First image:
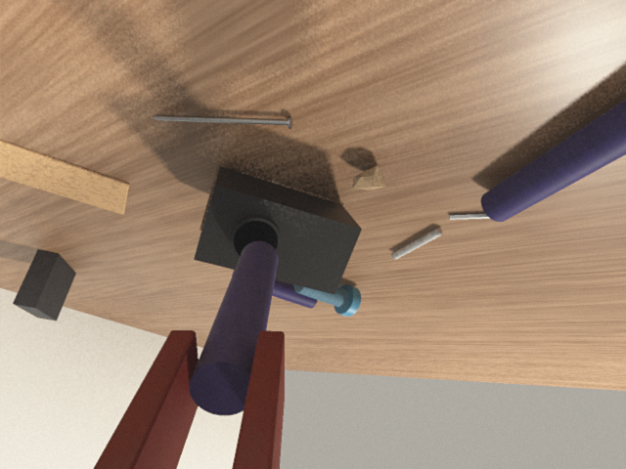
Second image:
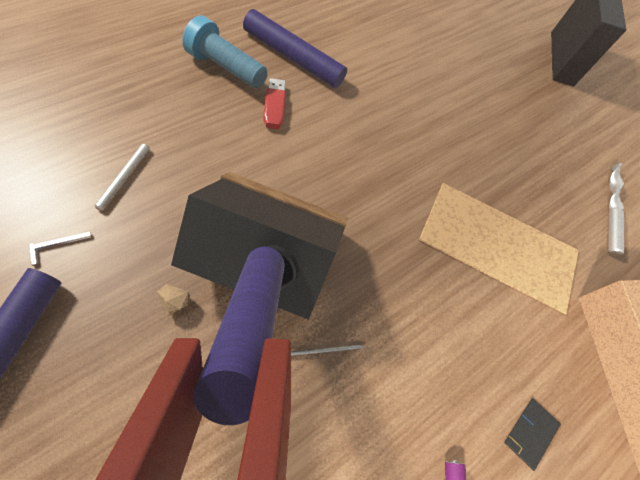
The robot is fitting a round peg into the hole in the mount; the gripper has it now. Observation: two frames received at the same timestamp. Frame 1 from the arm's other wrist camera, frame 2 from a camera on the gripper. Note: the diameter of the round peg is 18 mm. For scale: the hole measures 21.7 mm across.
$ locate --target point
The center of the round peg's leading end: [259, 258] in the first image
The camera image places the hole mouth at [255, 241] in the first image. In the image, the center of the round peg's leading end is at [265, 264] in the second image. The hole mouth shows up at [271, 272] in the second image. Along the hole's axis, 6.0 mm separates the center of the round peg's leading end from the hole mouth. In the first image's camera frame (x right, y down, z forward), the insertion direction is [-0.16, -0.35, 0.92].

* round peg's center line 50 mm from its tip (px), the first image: [244, 312]
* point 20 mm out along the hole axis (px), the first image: [257, 258]
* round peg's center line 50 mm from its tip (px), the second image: [249, 319]
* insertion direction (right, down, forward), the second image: [0.14, -0.32, 0.94]
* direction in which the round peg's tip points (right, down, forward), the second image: [-0.01, -0.34, 0.94]
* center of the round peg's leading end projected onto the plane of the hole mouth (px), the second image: [268, 259]
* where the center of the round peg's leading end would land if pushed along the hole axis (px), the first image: [259, 253]
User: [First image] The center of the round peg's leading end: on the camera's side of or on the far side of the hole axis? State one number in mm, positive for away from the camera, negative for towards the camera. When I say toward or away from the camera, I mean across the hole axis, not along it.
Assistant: 6.5
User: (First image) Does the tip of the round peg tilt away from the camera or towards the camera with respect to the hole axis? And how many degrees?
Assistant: away, 1 deg
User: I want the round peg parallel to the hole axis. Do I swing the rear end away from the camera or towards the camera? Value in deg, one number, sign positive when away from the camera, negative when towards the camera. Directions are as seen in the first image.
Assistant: 1
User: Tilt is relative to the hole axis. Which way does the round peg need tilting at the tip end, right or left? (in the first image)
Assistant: Left
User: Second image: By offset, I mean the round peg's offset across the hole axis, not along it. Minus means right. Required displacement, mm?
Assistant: -1.2 mm
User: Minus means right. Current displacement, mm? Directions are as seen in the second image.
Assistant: 1.2 mm
